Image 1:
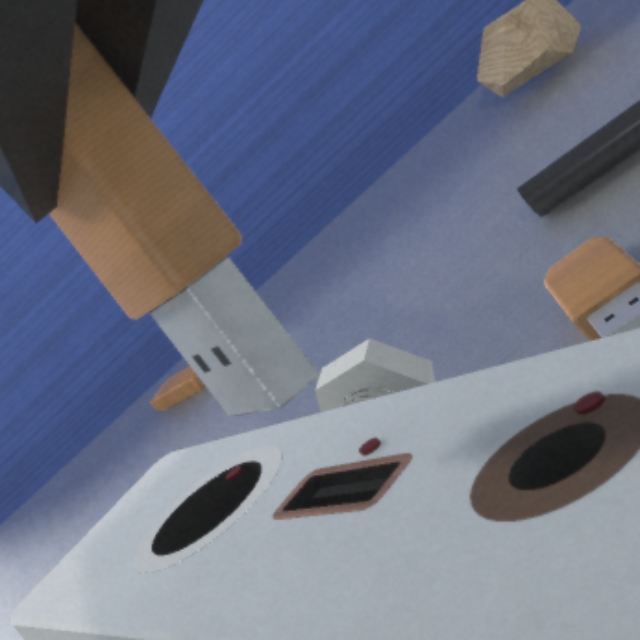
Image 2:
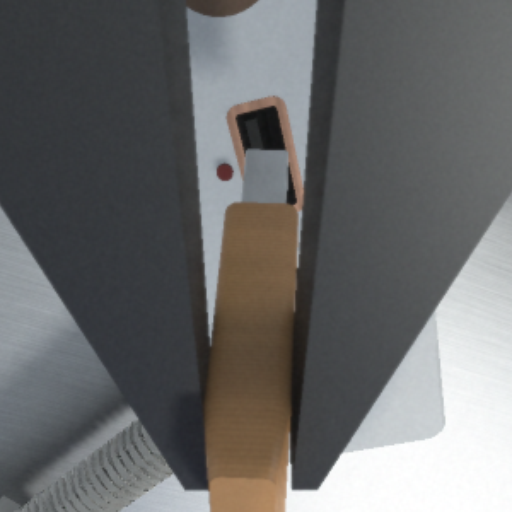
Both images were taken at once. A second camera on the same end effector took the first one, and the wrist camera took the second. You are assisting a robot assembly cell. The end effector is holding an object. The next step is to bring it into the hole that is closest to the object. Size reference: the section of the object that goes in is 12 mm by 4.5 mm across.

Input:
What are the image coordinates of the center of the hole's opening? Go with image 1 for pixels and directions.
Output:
[338, 488]

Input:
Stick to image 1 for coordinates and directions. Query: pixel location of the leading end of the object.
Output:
[273, 398]

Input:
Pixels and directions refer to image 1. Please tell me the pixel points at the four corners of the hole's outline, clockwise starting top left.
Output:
[310, 476], [403, 461], [371, 501], [280, 512]

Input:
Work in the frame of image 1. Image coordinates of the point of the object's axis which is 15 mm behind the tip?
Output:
[163, 256]

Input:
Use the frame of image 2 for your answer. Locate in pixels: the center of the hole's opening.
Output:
[267, 161]

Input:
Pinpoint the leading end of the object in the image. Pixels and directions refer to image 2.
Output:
[266, 199]

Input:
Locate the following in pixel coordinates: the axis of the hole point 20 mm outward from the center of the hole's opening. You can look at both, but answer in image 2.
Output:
[269, 263]

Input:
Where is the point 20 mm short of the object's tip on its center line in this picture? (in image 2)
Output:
[257, 325]

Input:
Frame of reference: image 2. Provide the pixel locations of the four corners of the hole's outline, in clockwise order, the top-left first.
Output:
[234, 114], [276, 104], [297, 204], [259, 212]

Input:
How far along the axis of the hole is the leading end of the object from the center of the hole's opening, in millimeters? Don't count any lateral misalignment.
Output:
9.7 mm

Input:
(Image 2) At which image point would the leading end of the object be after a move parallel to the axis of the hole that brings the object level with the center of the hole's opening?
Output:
[265, 152]

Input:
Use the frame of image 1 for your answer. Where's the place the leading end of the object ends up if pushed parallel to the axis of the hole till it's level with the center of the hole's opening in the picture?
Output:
[346, 487]

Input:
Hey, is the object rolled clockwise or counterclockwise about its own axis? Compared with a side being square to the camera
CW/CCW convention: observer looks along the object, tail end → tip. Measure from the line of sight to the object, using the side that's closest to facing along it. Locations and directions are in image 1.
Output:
counterclockwise

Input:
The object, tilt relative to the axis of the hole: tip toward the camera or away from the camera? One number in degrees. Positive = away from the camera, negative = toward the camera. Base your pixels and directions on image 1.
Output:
-5

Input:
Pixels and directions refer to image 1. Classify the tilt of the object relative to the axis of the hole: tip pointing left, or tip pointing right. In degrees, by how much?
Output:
2° left

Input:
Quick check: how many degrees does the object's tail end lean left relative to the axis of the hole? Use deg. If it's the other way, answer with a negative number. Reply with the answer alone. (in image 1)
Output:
-2

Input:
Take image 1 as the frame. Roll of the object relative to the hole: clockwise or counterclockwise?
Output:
clockwise

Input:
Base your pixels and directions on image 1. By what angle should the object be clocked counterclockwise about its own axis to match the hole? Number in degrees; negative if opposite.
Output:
14

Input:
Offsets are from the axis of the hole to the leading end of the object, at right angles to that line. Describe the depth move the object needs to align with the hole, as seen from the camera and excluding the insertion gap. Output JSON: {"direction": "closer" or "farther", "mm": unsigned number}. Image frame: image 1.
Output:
{"direction": "farther", "mm": 0.9}

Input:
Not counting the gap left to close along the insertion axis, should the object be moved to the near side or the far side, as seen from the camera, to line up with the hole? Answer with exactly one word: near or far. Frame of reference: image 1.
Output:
far

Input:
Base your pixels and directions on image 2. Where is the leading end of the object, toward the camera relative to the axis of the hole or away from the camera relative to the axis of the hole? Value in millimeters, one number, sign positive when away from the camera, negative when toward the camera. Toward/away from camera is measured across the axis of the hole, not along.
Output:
-1.0

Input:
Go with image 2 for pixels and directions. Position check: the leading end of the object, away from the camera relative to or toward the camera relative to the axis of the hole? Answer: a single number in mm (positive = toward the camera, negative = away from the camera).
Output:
1.0
